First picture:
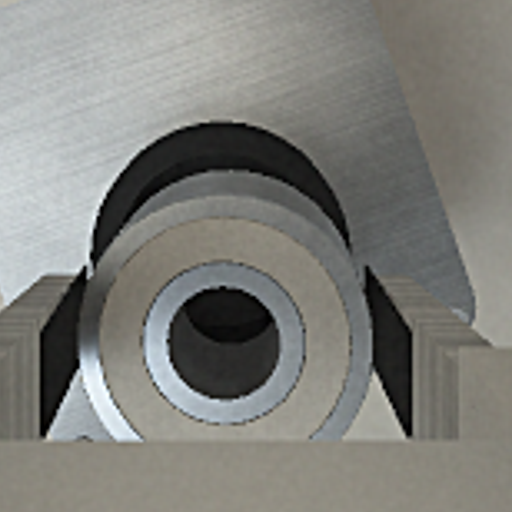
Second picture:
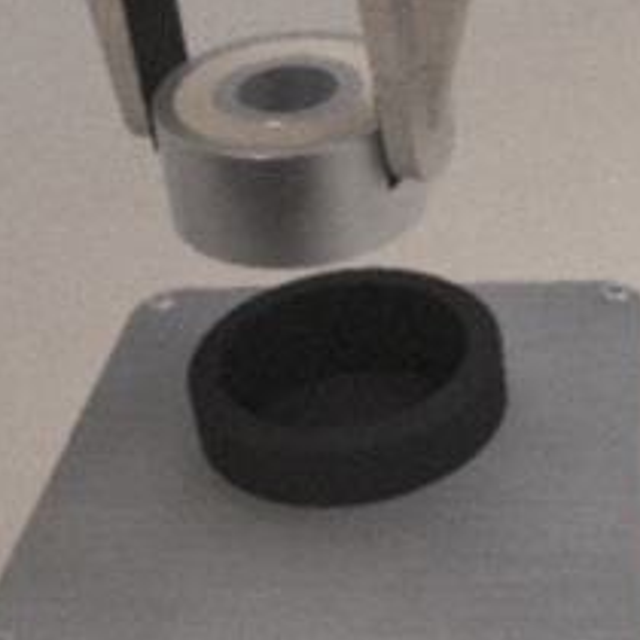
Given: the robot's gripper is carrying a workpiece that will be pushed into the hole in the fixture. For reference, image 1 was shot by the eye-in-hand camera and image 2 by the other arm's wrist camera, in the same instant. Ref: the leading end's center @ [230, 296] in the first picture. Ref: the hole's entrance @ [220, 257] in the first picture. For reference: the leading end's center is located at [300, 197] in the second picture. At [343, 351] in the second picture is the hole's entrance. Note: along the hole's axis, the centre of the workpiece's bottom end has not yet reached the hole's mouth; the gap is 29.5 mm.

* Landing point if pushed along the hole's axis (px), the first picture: [229, 247]
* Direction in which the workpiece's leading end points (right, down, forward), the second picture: [0.06, 0.83, 0.55]
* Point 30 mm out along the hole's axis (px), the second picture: [316, 190]
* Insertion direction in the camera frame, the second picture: [0.11, 0.84, 0.53]
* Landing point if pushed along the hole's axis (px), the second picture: [328, 356]

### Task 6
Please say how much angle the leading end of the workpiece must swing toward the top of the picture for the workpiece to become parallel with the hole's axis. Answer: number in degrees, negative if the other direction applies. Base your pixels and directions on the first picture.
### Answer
-0.5
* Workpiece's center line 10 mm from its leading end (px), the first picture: [227, 319]
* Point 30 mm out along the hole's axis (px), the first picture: [219, 309]

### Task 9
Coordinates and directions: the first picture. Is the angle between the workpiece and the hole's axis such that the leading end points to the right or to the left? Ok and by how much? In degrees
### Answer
Right, 3.0°

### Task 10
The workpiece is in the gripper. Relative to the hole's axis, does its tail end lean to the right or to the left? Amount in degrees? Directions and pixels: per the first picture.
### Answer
Left, 3.0°
